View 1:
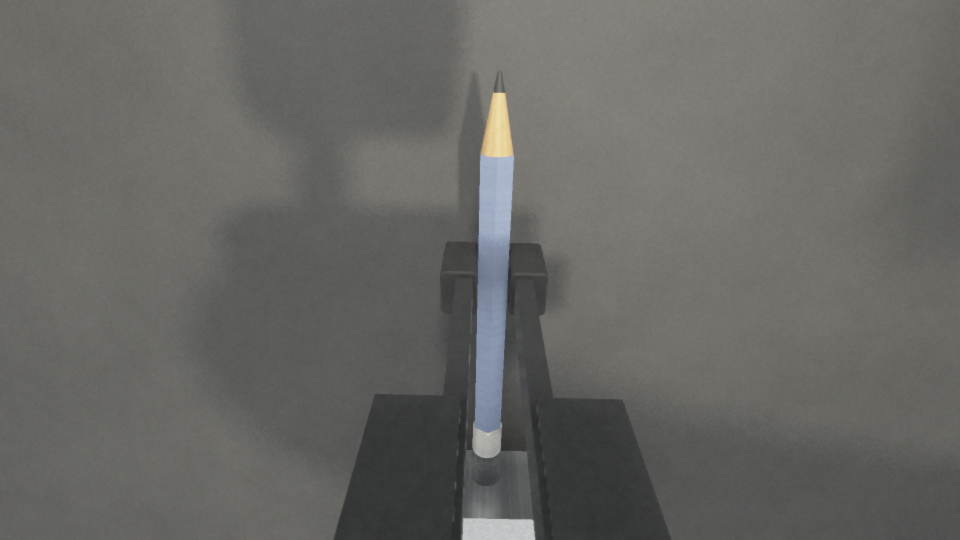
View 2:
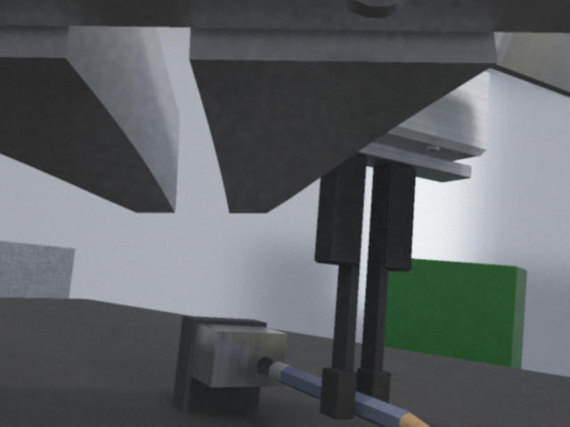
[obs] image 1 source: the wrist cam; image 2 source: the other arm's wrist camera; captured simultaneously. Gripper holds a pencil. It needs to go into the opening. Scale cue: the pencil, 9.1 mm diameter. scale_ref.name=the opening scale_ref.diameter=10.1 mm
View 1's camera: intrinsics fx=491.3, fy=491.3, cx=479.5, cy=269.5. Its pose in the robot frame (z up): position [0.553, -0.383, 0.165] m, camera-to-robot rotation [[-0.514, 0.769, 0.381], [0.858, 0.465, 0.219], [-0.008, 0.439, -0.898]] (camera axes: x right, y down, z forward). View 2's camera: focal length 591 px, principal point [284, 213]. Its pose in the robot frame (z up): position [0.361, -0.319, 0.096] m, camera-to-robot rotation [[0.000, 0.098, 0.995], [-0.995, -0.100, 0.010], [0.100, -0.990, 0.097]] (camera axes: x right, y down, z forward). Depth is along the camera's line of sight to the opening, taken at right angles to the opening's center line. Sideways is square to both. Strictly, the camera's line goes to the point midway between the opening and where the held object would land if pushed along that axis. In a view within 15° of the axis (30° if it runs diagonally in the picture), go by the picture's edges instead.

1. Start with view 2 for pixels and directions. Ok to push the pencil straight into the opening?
Yes. It's lined up and straight, so guide it straight in.
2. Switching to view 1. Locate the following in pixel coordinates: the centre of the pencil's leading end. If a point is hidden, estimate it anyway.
[486, 449]
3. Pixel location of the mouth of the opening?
[485, 473]
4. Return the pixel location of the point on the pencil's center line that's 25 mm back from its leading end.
[488, 388]
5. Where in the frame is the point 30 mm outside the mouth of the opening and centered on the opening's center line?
[488, 403]
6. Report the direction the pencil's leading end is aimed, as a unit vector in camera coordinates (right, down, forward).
[-0.02, 0.90, 0.44]
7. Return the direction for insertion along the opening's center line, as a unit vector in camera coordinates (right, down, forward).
[-0.02, 0.90, 0.44]
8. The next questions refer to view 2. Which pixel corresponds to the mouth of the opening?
[265, 366]
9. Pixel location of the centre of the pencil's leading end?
[275, 370]
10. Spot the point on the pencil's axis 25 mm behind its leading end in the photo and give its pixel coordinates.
[302, 381]
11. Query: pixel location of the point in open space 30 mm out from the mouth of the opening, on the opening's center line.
[295, 378]
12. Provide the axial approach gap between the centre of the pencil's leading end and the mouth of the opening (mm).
11.0
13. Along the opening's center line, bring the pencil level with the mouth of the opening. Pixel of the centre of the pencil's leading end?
[265, 366]
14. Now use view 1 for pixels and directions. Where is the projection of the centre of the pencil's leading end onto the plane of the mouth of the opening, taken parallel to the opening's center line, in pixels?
[485, 473]
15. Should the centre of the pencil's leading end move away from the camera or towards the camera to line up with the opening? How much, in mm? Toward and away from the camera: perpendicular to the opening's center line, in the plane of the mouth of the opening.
0.0 mm
